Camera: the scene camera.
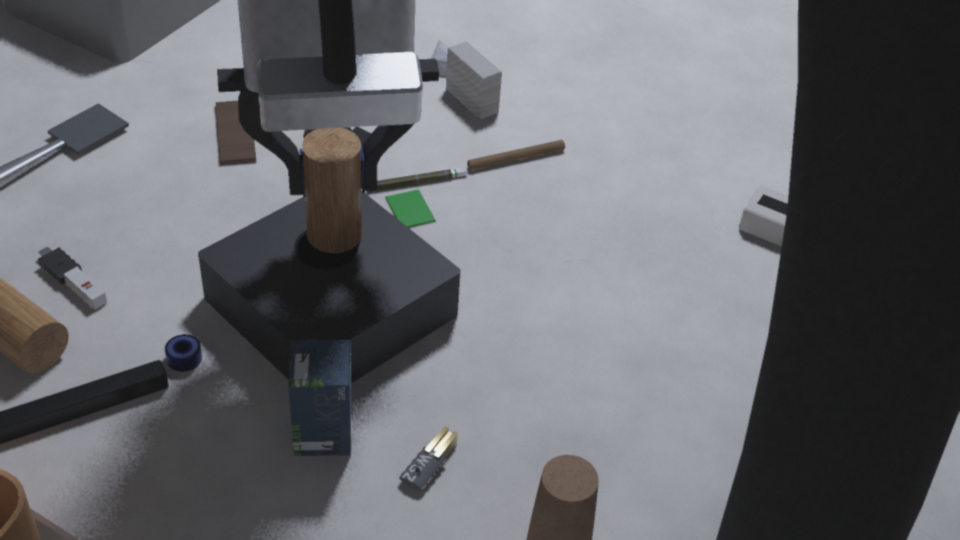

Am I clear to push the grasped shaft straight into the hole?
Not yet. Shift the grasped shaft 4.6 mm left and 7.7 mm towards the camera. Then slide it straight in.
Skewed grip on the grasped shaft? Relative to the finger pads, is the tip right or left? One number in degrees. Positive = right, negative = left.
0.0
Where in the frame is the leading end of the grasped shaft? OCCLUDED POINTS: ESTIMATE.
(334, 233)
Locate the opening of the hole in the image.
(326, 246)
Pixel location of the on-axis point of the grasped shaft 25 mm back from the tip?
(333, 199)
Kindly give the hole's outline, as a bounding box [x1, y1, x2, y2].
[295, 226, 356, 267]
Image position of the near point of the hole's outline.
(327, 267)
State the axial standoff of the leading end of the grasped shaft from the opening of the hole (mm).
2.1
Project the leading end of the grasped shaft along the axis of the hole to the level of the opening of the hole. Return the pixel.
(334, 236)
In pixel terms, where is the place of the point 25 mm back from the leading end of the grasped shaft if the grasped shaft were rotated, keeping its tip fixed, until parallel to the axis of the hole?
(333, 199)
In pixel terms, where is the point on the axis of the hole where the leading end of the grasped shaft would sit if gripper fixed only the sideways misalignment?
(326, 243)
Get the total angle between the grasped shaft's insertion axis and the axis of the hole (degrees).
0.6
